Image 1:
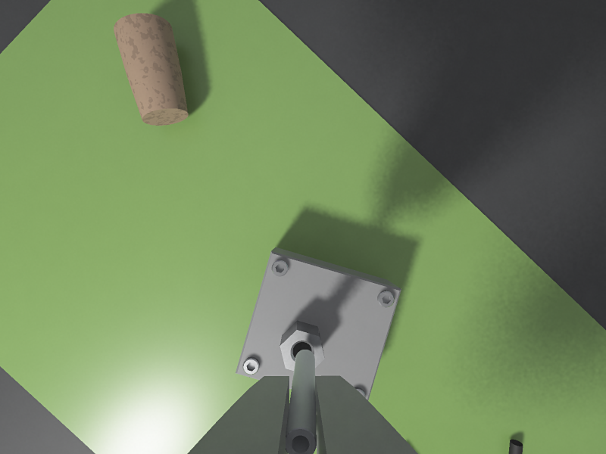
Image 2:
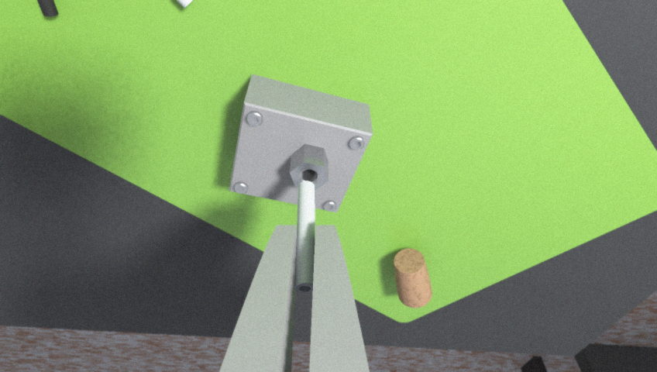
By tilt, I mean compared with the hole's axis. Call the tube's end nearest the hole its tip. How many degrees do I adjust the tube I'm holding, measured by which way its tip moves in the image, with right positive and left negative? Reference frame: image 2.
2°
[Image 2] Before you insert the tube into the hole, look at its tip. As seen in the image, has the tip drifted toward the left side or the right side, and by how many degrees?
The left side, 2 degrees
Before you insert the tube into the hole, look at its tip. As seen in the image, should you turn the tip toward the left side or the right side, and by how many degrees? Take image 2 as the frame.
The right side, 2 degrees
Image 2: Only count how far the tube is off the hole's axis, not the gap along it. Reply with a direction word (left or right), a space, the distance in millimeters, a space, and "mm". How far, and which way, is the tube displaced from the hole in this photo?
left 1 mm
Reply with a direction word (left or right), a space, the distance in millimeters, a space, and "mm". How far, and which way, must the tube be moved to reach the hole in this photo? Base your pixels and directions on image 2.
right 1 mm
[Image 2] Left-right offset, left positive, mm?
1 mm
